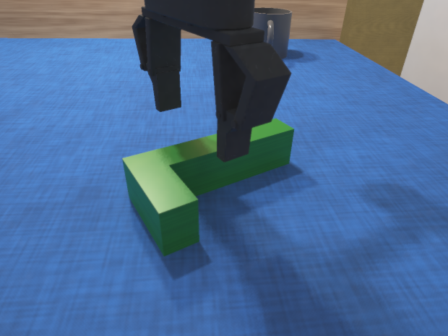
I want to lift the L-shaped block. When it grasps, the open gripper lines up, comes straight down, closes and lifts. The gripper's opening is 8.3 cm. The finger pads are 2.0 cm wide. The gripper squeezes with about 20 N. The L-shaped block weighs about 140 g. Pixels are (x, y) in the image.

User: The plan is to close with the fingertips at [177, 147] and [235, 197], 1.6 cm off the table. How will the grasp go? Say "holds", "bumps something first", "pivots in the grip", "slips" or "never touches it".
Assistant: holds
